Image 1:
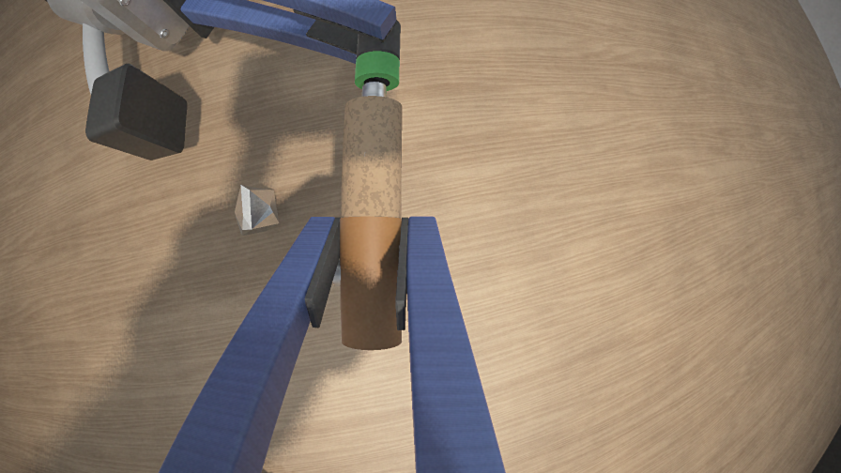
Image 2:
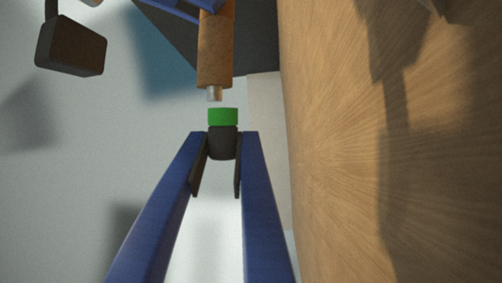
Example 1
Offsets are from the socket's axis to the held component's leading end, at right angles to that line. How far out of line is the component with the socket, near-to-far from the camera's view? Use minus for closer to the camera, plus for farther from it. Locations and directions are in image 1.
-4.0 mm

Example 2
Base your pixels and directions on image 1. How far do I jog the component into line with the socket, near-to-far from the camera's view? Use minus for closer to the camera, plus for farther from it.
+4.0 mm

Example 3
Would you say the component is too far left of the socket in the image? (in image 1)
Yes

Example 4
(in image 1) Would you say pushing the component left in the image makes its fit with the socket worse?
Yes
